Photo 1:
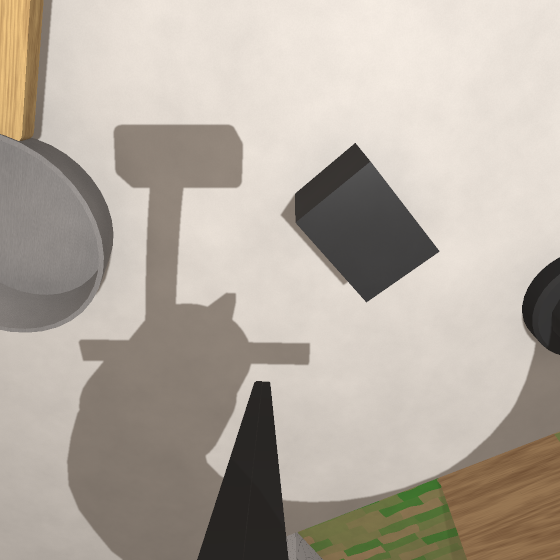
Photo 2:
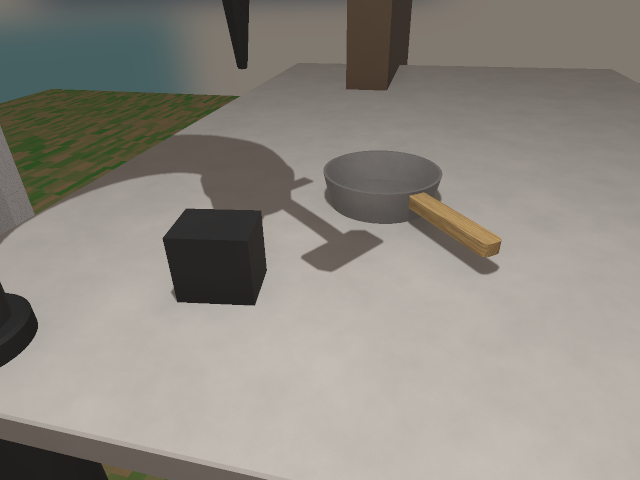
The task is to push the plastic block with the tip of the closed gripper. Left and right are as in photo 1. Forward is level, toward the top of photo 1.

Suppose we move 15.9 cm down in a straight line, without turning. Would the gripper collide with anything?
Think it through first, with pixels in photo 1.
Path of the gripper's tip: [262, 386] to [276, 238]
Height above the table: 18.6 cm to 2.7 cm
Nothing is in the way.
Answer: No.
